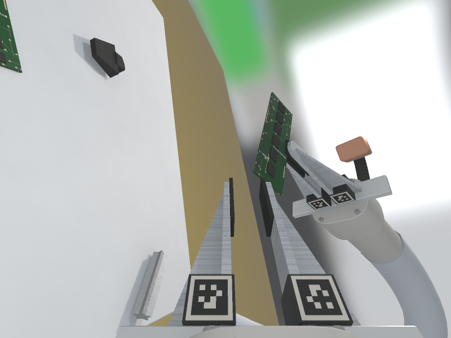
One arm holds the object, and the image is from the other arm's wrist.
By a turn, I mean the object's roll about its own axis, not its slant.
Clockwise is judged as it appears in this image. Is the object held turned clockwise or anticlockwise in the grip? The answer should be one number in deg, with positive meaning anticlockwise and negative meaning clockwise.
-4
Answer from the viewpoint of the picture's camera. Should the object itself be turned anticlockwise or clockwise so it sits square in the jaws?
Anticlockwise
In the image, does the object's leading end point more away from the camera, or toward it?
Toward
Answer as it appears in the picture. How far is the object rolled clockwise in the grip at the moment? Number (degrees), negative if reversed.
+4
